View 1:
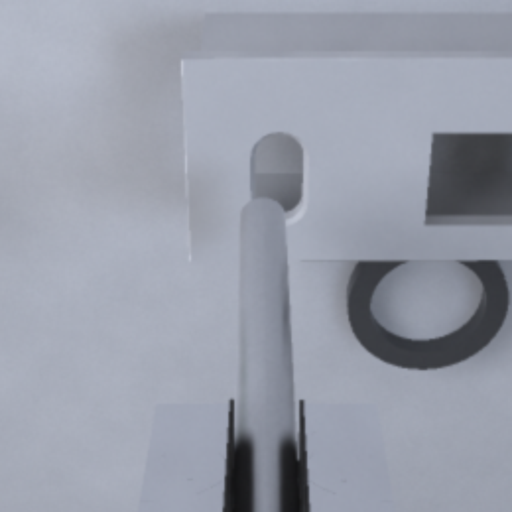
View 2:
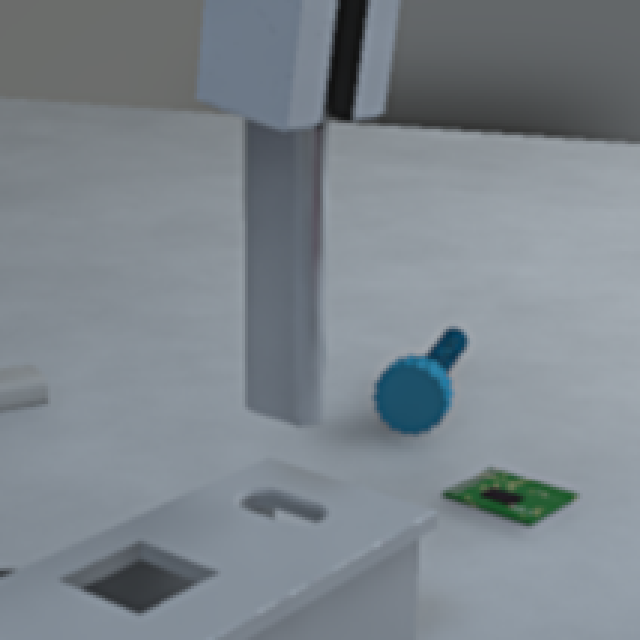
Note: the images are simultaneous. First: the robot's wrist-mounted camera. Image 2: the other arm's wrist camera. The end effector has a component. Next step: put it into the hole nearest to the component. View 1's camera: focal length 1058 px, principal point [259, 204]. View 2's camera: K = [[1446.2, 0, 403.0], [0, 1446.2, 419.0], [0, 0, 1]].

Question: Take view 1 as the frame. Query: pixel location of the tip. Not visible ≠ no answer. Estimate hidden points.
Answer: [262, 238]

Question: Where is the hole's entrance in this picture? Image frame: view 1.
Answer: [279, 180]

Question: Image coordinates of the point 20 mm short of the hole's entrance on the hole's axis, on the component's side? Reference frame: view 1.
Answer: [281, 228]

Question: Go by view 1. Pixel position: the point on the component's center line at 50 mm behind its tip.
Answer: [264, 401]

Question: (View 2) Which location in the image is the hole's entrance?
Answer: [281, 506]

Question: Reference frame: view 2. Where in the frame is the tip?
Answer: [284, 414]

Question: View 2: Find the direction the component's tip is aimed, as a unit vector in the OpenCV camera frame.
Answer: [-0.04, 0.93, 0.36]

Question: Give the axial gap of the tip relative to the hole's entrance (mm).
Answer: 20.4 mm

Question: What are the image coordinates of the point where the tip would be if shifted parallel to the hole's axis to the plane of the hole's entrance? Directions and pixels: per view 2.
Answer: [284, 498]

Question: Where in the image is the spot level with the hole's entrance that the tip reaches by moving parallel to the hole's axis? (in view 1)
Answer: [262, 190]

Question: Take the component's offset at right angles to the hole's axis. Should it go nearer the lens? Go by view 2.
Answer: Yes

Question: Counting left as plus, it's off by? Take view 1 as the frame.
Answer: 3.9 mm

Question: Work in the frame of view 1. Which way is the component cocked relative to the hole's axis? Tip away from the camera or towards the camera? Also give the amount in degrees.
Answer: 0 degrees
